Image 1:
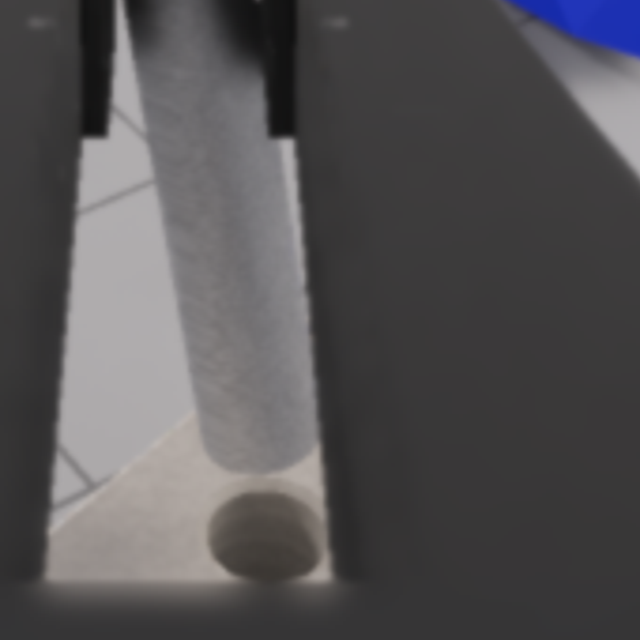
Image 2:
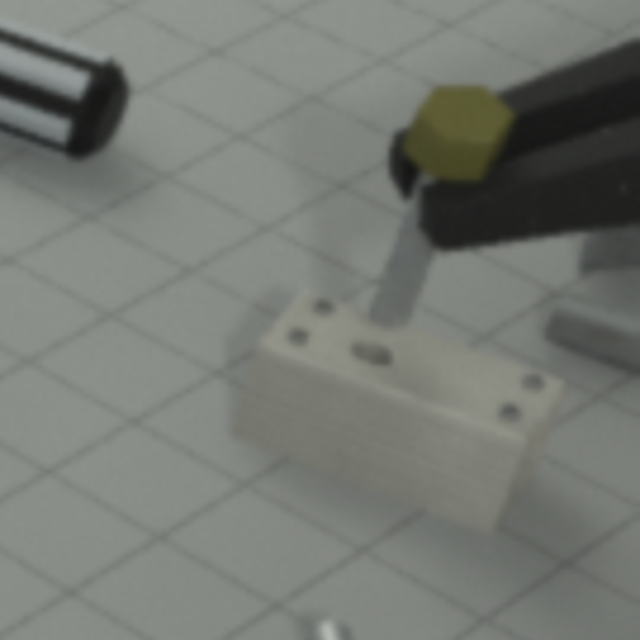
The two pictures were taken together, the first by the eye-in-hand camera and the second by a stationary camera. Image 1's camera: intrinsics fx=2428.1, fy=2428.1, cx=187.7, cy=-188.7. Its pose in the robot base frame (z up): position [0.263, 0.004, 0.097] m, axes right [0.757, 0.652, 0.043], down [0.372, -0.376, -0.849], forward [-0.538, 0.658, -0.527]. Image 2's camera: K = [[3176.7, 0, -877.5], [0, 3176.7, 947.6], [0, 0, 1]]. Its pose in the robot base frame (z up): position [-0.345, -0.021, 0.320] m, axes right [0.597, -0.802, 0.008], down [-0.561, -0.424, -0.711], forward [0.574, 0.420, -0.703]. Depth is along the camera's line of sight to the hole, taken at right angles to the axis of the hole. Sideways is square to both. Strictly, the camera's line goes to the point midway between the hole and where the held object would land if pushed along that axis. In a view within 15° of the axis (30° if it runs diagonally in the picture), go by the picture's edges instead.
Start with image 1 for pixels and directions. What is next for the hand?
Swing the grasped dowel's upper end 11° right and 3° closer to the camera, pivoting on its tip. Move the grasped dowel 0.08 cm right. Then slide it straight in.
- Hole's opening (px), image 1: [267, 530]
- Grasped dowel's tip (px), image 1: [262, 436]
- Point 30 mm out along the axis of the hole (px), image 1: [299, 155]
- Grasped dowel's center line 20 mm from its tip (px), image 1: [218, 166]
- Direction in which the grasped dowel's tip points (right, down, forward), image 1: [0.14, 0.88, 0.46]
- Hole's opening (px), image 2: [374, 351]
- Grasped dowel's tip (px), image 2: [388, 317]
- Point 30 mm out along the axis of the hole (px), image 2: [421, 212]
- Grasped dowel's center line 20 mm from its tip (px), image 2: [418, 237]
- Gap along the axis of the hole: 0.81 cm
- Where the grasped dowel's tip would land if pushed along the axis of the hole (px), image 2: [376, 354]
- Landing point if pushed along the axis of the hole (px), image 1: [255, 530]
